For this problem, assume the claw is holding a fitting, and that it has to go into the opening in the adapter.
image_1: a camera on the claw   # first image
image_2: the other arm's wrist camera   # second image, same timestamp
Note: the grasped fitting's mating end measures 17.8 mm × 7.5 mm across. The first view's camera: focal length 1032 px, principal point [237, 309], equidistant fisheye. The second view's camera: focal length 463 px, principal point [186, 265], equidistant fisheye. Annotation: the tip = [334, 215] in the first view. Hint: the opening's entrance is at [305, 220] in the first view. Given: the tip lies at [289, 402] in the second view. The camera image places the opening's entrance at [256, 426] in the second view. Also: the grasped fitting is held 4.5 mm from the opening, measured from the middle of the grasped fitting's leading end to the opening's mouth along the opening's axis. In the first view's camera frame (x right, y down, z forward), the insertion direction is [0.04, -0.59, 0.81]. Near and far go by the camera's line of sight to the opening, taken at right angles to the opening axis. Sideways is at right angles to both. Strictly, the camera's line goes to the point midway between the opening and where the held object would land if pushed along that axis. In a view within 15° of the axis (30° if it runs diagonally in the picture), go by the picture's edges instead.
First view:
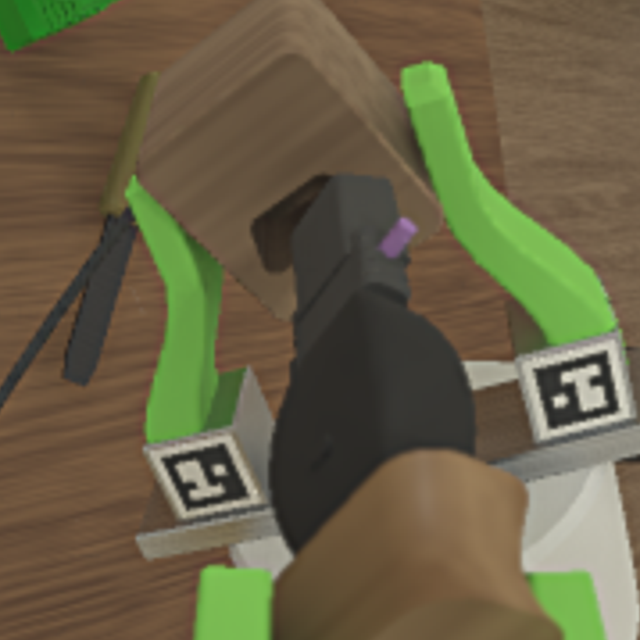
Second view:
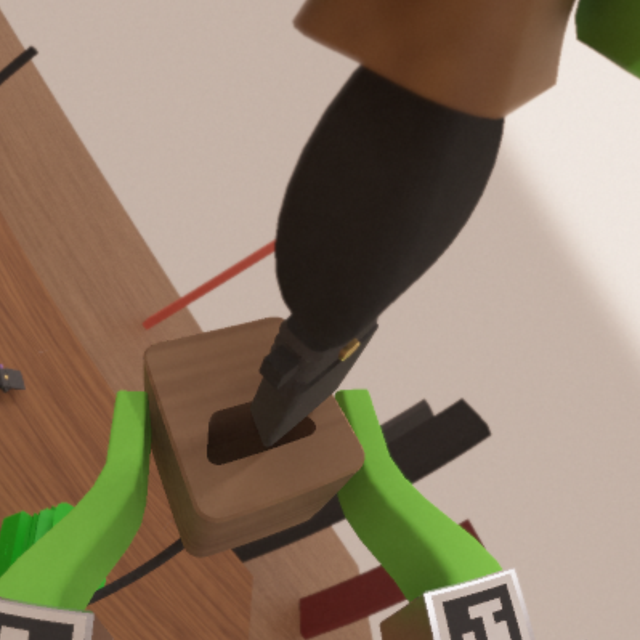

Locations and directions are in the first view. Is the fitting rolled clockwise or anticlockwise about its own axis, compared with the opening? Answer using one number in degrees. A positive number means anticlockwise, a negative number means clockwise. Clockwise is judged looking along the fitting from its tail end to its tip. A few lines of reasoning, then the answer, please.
Across its tip, its midline runs from [312, 204] to [356, 225]
Matched to the opening, that would run from [318, 198] to [350, 231]
So it's rolled about 20° anticlockwise
So: 20
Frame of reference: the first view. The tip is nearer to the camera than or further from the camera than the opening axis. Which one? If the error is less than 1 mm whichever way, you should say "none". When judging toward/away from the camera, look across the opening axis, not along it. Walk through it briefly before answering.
The first view: tip at [334, 215], opening at [305, 220]
The second view: tip at [289, 402], opening at [256, 426]
Let g be the gap along the axis, d the offset away from the first view's camera, and s the offset to the right in the first view
s ≈ 4.0 mm
In the first view it looks -0.6 mm out along the axis: 0.52 g + 0.85 d - 0.02 s = -0.6
In the second view it looks 5.5 mm out along the axis: 0.49 g - 0.87 d + 0.1 s = 5.5
Solving: g = 4.5 mm, d = -3.3 mm
So: Nearer
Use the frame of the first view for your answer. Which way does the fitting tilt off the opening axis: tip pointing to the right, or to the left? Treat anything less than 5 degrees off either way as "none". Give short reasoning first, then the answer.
Tip at [334, 215]
50 mm back along its center line: [374, 492]
If it were straight, that would be at [353, 478]
The difference has a component of 20.8 px to the right
At about 10.06 px/mm, that's 20.8 / 10.06 = 2.1 mm
Its tail end leans asin(2.1 / 50) = 2° that way, so its tip points to the left
So: none
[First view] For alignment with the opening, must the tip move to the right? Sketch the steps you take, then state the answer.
Tip at [334, 215], opening at [305, 220]
Gap along the axis ≈ 4.5 mm
Pushed straight in, it lands at [333, 198]
Its miss has a component of 28.5 px to the right
Scale that way ≈ 7.06 px/mm
Offset = 28.5 / 7.06 = 4.0 mm
So: No
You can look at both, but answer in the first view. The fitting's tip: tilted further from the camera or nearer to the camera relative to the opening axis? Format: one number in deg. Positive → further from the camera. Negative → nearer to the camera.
-3
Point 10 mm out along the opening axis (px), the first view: [307, 258]
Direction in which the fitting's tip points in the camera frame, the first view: [-0.01, -0.62, 0.78]
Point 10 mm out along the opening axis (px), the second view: [268, 396]
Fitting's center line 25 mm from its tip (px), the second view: [340, 310]
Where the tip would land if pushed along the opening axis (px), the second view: [283, 415]
